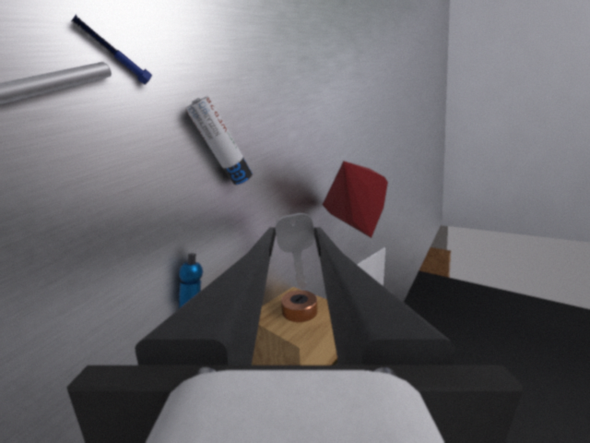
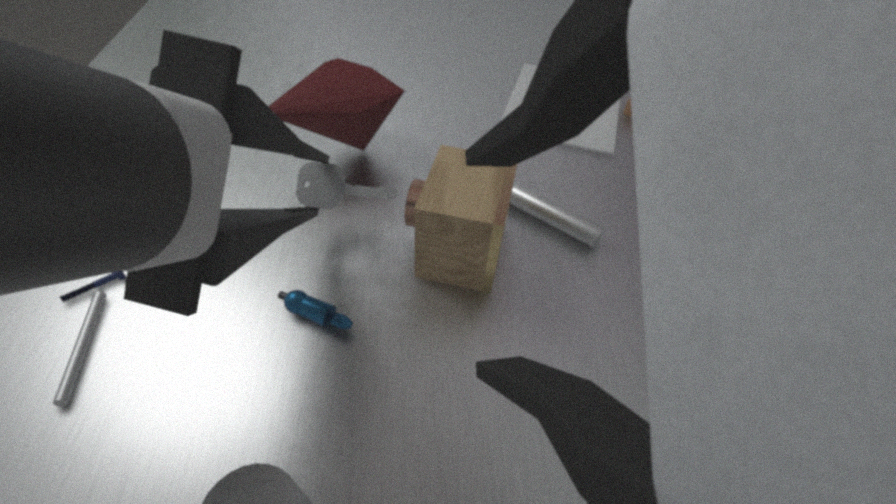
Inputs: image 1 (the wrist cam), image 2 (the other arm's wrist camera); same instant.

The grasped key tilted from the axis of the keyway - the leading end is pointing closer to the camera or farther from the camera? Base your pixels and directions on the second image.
farther
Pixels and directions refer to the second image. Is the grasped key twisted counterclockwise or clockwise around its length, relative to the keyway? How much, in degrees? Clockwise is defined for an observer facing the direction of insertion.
Hard to tell from this view: somewhere between 48° clockwise and 14° clockwise. I'd look again from closer, or from another side.
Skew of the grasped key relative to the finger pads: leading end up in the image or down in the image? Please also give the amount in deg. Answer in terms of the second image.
up, 8°
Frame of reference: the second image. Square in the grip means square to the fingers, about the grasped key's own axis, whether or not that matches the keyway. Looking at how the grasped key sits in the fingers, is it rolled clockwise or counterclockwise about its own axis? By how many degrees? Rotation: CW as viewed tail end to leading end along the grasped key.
Hard to tell from this view: somewhere between 7° counterclockwise and 41° counterclockwise. I'd look again from closer, or from another side.
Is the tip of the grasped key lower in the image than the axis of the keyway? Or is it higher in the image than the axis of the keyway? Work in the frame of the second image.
higher
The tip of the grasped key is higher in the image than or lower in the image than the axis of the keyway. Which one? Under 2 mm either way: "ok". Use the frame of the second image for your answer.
higher
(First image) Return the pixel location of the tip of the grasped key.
[303, 287]
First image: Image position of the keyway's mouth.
[299, 299]
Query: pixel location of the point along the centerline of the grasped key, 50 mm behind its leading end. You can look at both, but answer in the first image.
[294, 226]
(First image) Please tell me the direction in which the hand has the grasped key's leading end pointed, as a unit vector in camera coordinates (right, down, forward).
[0.14, 0.93, 0.34]
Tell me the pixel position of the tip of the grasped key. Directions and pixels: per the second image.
[398, 193]
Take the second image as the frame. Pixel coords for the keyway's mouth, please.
[410, 202]
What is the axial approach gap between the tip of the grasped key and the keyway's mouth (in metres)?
0.008 m
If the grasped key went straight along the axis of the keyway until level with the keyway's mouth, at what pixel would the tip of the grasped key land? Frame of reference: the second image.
[412, 195]
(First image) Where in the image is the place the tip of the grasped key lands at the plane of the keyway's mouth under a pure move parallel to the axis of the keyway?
[303, 298]
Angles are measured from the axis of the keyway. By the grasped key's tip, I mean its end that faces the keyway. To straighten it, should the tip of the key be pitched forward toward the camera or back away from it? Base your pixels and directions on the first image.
The tip should be pitched forward toward the camera.
